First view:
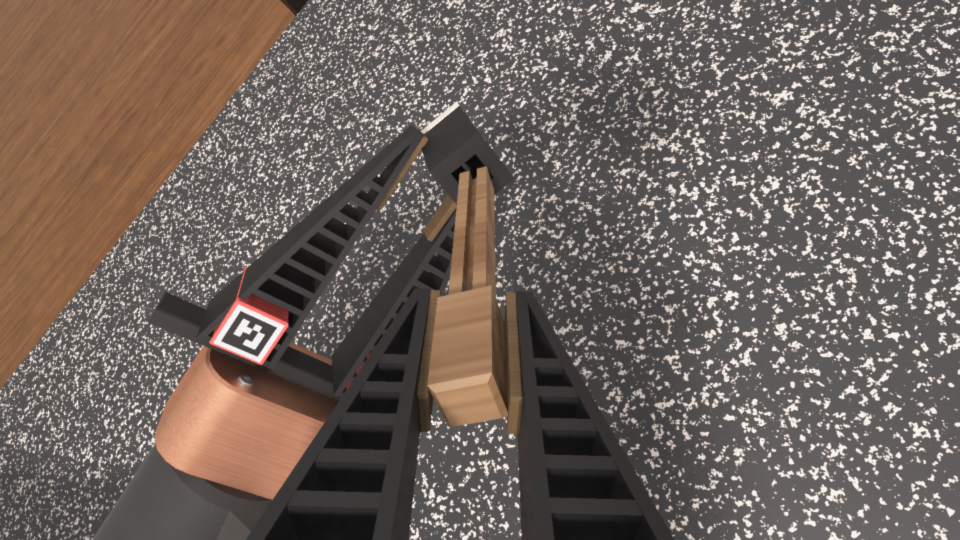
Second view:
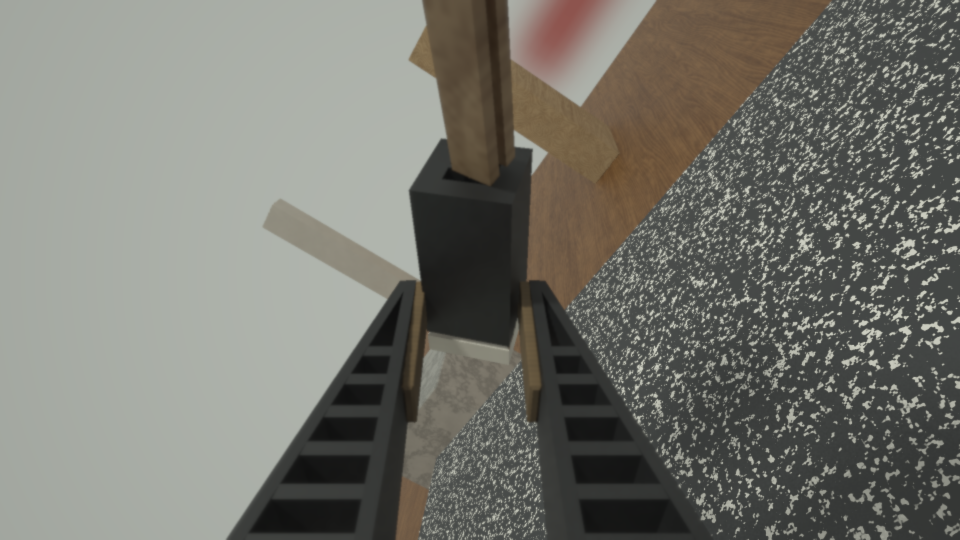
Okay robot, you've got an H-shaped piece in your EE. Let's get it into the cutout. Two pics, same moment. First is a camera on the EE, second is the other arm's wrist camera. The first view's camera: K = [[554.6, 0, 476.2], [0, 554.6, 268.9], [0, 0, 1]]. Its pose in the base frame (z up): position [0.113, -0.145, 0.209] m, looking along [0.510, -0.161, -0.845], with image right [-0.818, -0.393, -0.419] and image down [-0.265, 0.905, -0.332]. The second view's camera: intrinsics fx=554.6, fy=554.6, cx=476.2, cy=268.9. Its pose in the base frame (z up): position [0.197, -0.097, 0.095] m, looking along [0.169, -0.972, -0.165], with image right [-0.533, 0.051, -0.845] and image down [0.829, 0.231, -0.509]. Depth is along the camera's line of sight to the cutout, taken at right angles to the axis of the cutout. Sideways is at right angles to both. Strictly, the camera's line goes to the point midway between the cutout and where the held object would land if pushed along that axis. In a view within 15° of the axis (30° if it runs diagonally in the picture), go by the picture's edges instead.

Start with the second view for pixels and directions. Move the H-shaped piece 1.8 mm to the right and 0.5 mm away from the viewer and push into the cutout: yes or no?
No. That move goes the wrong way. Tilt the H-shaped piece's tail end 3.9 deg to the right and 13.2 deg away from the viewer, pivoting on its leading end. Turn it 19.6 deg anticlockwise, as seen from its tail end. Move the H-shaped piece 1.8 mm to the left and 0.5 mm away from the viewer. Then guide it straight in.
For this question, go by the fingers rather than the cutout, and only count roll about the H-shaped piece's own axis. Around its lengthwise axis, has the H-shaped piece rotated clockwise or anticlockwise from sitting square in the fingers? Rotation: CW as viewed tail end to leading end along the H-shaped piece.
Anticlockwise
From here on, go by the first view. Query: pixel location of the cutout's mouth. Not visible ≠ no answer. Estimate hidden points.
x=472, y=175
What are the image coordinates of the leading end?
x=477, y=182
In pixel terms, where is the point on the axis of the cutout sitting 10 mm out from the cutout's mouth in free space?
x=478, y=187
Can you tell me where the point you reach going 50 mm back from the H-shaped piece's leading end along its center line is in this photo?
x=473, y=295
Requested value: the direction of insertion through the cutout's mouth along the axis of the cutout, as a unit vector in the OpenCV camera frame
[-0.18, -0.46, 0.87]
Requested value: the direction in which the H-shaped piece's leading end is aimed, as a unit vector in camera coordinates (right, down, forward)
[0.02, -0.59, 0.81]
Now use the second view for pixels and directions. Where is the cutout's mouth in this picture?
x=473, y=168
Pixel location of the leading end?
x=483, y=163
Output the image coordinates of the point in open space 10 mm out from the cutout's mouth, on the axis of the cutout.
x=471, y=113
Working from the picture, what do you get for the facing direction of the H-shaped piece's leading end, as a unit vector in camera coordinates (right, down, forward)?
[0.09, 0.56, 0.82]
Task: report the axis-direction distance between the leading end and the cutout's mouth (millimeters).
1.3 mm
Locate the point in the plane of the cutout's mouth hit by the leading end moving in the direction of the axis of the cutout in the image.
x=484, y=169
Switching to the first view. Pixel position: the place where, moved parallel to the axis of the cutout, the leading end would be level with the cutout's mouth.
x=476, y=180
